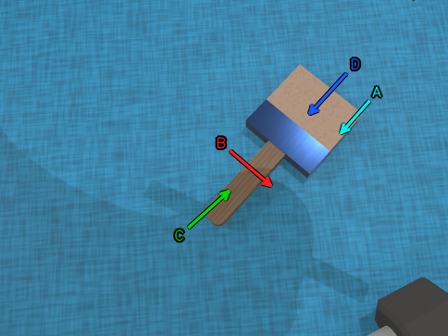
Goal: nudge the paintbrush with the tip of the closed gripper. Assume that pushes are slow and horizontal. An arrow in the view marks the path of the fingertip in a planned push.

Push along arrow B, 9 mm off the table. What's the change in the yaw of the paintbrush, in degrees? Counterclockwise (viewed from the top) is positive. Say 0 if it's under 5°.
24
